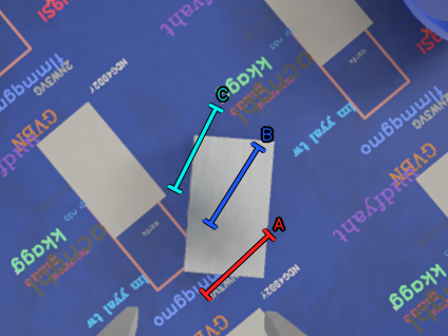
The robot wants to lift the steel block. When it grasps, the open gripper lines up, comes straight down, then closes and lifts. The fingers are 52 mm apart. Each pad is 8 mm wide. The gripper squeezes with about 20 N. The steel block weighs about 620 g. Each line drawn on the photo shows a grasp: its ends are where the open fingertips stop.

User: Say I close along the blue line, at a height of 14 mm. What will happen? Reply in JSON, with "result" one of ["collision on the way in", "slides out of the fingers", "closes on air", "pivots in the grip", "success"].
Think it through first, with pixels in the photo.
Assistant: Open fingertips: (210, 223) and (258, 147)
Way in: a finger hits the steel block at (257, 142).
Answer: {"result": "collision on the way in"}
